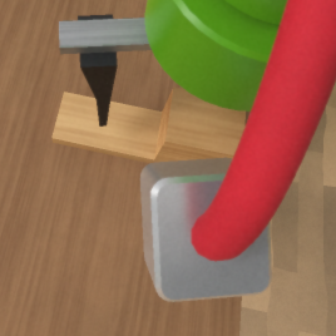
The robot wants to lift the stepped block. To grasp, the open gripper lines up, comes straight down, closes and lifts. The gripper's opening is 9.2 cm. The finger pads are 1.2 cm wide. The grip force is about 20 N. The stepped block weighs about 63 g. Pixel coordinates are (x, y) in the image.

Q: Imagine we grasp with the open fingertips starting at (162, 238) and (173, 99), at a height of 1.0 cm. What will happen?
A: It's held firmly, and lifts cleanly.
